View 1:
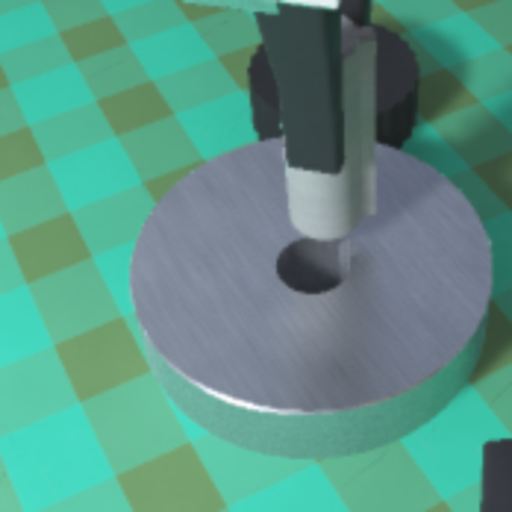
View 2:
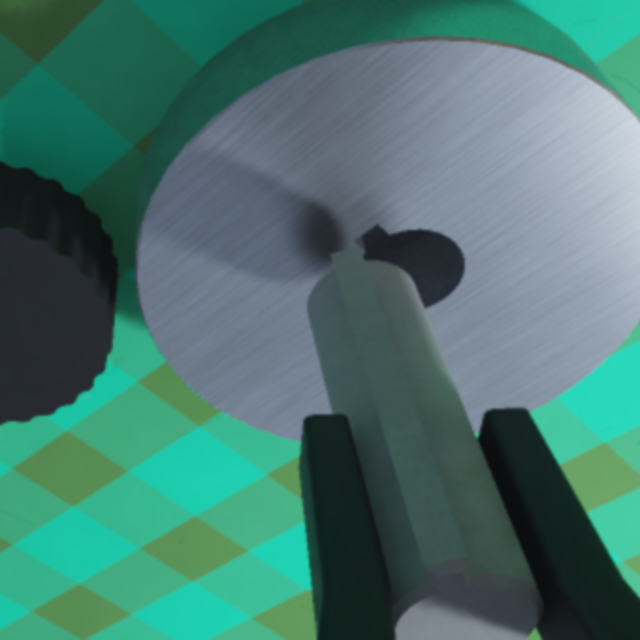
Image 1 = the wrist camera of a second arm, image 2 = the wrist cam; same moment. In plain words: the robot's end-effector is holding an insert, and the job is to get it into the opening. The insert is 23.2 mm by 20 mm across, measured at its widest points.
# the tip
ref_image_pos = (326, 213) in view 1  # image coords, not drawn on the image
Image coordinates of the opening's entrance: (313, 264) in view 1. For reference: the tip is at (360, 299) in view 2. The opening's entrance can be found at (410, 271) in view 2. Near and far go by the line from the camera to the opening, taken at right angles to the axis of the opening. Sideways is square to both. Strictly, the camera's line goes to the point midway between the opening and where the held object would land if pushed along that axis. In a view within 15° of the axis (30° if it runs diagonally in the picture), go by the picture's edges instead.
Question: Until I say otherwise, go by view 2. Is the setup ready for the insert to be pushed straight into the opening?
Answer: No. Swing the insert's back end 2.6 deg left, pivoting on its tip. Twist it 26.3 deg counterclockwise, as seen from its back end. Shift the insert 10 mm right and 5 mm farther from the camera. Then push it straight in.
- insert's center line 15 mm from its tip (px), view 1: (324, 176)
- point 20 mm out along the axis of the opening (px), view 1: (310, 214)
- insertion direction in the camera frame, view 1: [-0.05, 0.70, 0.71]
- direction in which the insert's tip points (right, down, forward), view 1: [-0.04, 0.66, 0.75]
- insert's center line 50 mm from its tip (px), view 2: (437, 536)
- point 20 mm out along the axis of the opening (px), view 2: (434, 345)
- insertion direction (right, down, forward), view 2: [0.04, -0.57, 0.82]
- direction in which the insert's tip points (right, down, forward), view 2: [-0.01, -0.57, 0.82]
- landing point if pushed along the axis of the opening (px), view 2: (352, 267)
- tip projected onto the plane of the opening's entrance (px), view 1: (327, 236)
